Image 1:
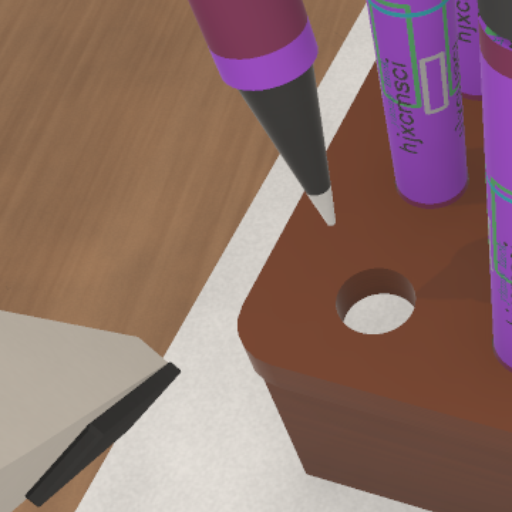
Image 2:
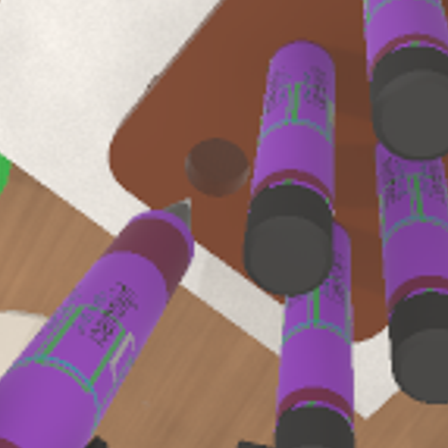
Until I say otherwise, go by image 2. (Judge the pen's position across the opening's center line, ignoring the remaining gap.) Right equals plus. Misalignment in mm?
-3.3 mm

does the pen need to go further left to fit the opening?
no

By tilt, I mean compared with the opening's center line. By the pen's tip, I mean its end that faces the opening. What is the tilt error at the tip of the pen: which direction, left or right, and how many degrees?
Right, 6°

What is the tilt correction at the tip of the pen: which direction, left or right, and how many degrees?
Left, 6°

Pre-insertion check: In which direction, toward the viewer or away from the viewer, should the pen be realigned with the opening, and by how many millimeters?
Away from the viewer, 0.7 mm

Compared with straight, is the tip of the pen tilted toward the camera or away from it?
The tip is tilted 9° away from the camera.

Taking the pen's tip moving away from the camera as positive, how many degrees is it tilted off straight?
9°
